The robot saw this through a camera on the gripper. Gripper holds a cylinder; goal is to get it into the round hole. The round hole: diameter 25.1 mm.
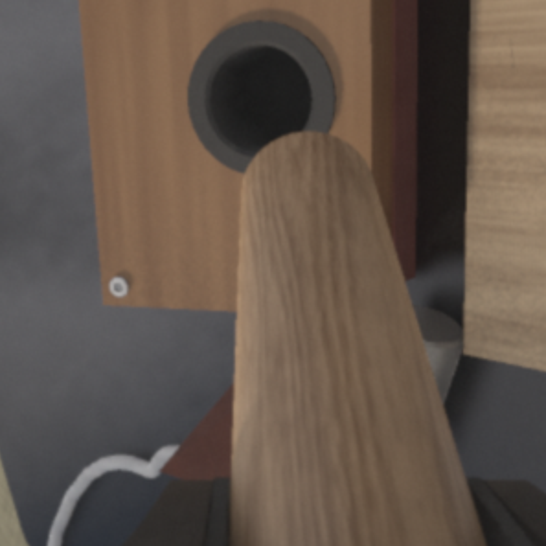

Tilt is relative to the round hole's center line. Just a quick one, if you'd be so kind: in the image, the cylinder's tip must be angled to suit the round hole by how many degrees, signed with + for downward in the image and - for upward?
+14°

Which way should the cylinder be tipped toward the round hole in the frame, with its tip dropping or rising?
dropping

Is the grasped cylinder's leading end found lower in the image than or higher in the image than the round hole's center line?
lower

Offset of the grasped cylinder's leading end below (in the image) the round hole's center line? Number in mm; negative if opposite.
13.0

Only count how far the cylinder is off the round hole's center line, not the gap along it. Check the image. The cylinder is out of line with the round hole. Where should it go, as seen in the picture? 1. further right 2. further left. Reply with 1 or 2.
2

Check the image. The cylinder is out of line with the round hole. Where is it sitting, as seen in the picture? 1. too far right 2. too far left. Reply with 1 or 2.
1

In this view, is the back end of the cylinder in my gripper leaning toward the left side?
No

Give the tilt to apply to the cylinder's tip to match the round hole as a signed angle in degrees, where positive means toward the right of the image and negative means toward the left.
+16°

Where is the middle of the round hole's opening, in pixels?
[258, 100]

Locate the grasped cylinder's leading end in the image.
[307, 191]

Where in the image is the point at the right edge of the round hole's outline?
[311, 101]

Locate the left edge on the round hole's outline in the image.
[208, 99]

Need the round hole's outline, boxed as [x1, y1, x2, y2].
[208, 45, 310, 153]

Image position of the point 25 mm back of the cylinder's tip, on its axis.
[315, 253]

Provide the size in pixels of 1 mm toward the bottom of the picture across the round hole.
4.3

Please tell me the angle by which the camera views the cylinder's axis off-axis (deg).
23

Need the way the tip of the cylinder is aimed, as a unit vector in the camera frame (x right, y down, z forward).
[0.00, -0.48, 0.88]

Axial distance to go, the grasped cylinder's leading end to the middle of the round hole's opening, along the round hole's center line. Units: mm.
48.8 mm

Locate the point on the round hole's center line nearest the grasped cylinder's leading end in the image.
[185, 115]

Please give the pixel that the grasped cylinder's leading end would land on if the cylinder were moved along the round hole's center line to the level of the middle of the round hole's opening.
[355, 159]
